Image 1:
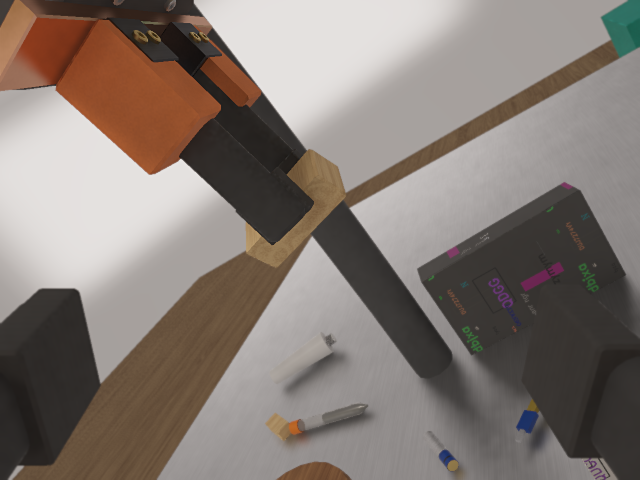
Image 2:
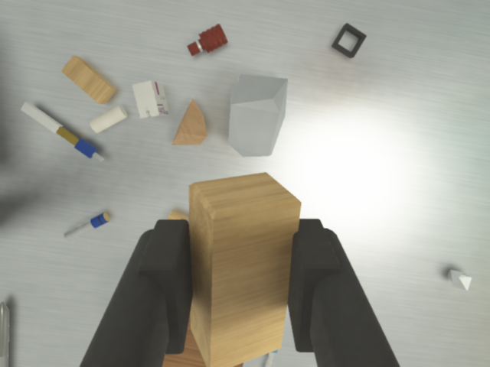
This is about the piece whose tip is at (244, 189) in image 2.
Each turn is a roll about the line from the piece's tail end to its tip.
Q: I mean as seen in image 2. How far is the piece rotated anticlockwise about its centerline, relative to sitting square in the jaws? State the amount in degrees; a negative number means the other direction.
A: 24
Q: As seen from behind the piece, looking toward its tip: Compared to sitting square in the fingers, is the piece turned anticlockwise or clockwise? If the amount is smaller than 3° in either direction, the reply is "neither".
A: Clockwise
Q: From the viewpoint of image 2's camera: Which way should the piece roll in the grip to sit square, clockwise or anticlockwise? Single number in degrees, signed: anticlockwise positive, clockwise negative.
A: -24
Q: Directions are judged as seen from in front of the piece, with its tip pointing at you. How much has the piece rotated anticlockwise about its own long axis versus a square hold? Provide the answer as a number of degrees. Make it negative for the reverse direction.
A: 24
